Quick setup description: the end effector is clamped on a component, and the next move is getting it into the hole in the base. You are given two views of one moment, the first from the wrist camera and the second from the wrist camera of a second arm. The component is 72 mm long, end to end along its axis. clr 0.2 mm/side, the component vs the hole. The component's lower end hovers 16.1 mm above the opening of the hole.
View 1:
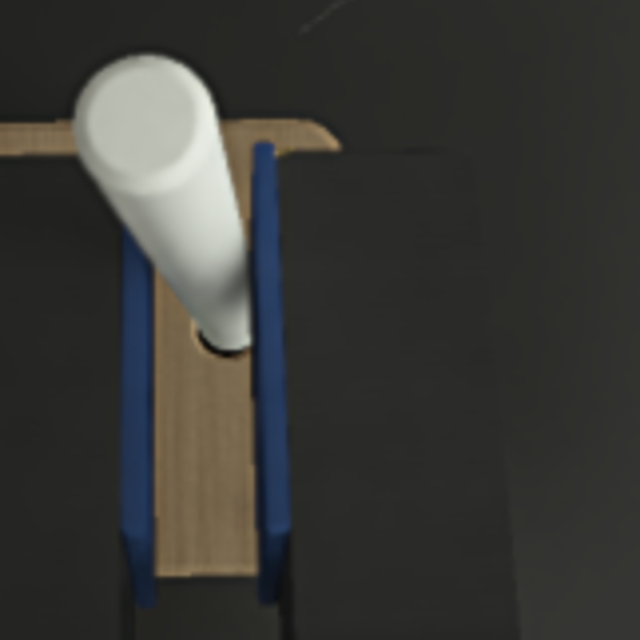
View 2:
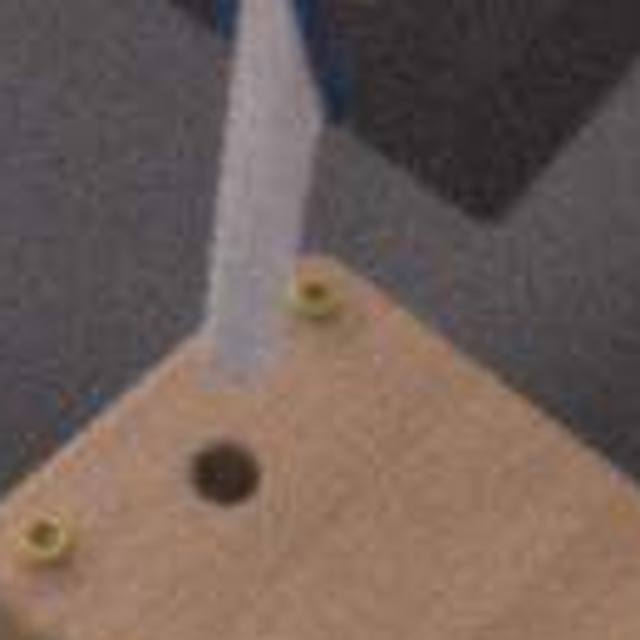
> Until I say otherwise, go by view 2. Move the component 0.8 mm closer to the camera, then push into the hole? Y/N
No. Tilt the component's upper end 3° left and 2° farther from the camera, pivoting on its tip. Then make that move, and push it straight in.
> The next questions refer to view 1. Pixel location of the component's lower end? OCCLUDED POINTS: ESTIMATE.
[231, 319]
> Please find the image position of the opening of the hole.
[226, 326]
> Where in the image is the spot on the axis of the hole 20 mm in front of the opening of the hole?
[229, 302]
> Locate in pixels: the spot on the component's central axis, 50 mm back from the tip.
[187, 221]
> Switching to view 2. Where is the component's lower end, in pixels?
[239, 358]
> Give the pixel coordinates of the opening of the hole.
[227, 474]
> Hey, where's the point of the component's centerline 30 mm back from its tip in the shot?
[278, 92]
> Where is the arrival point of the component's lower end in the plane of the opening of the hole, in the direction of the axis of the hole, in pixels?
[234, 466]
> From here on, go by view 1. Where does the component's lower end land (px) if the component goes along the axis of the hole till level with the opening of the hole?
[228, 336]
